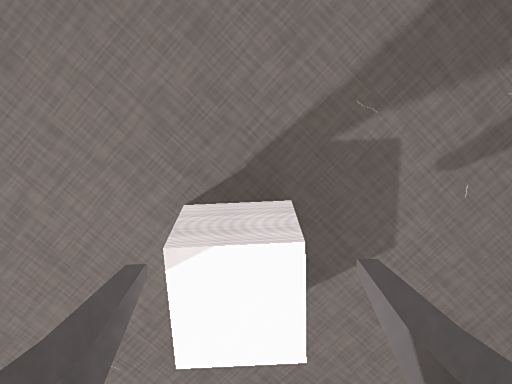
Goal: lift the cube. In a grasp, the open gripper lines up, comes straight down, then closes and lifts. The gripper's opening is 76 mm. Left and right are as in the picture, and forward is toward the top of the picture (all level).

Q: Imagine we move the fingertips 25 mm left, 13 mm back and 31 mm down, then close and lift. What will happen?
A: A finger hits the cube on the way in.

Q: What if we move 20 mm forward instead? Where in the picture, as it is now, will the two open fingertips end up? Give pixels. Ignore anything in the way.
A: (143, 217) and (360, 213)

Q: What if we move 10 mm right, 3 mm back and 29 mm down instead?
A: (186, 245) and (362, 241)
